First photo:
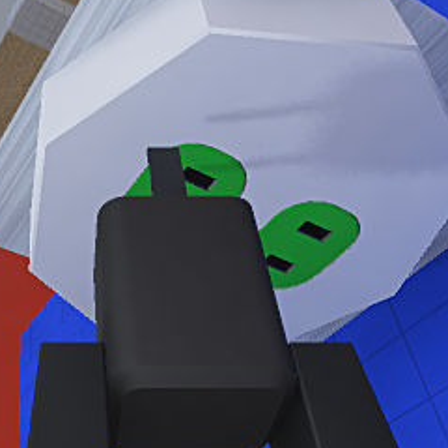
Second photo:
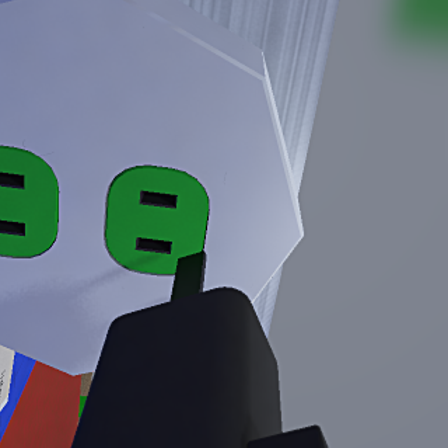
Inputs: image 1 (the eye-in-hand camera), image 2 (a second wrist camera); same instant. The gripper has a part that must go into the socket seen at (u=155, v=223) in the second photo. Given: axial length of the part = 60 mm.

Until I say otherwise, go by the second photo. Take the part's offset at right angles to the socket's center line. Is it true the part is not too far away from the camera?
No
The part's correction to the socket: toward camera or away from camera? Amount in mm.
Toward camera, 7.5 mm.
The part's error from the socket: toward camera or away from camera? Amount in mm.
Away from camera, 7.5 mm.
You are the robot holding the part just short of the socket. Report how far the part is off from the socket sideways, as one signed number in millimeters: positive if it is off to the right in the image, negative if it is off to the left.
+12.9 mm
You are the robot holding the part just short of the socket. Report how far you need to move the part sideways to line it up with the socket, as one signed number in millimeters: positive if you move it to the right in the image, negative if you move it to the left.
-12.9 mm
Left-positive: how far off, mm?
-12.9 mm
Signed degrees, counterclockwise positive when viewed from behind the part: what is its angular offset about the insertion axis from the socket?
+28
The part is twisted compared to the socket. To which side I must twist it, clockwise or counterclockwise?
Clockwise
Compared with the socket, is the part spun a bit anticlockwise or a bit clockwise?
anticlockwise
